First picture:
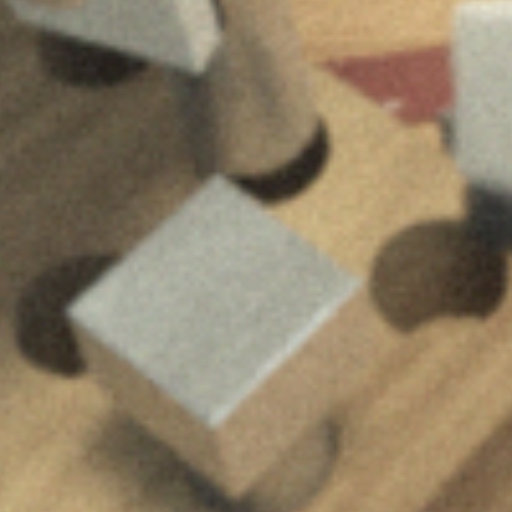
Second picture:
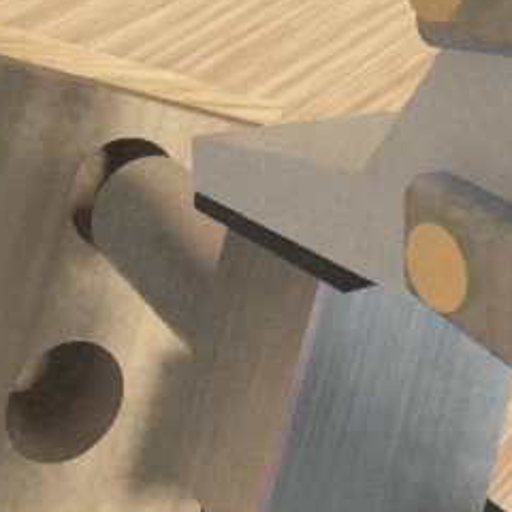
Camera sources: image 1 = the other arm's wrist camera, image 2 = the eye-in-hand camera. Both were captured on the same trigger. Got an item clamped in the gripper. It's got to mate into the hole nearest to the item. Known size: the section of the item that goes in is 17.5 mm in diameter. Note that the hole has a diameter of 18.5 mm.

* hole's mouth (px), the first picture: [262, 151]
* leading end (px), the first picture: [252, 120]
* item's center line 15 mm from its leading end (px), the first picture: [229, 50]
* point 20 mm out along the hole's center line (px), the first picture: [240, 61]
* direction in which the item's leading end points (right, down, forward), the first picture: [0.07, 0.67, 0.73]
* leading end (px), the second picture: [149, 214]
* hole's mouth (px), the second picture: [126, 195]
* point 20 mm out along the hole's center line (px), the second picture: [179, 229]
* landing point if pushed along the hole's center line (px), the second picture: [128, 200]
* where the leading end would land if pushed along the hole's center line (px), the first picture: [261, 157]
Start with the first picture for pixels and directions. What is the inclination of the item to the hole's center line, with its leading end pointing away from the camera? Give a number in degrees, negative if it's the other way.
-1
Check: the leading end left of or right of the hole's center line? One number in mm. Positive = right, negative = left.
0
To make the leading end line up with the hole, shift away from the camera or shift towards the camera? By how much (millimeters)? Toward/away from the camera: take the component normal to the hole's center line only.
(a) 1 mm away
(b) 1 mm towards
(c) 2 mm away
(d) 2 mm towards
a
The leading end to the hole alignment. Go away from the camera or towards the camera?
away
